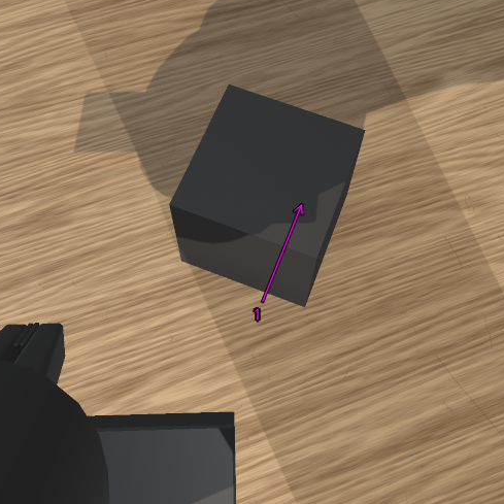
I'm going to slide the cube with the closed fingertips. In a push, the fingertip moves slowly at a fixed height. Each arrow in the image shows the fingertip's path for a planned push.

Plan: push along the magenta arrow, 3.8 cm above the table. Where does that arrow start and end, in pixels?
From (262, 301) to (301, 205)

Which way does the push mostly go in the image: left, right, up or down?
up

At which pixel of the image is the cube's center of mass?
(268, 199)

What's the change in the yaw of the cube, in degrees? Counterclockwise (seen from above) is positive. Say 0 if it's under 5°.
32
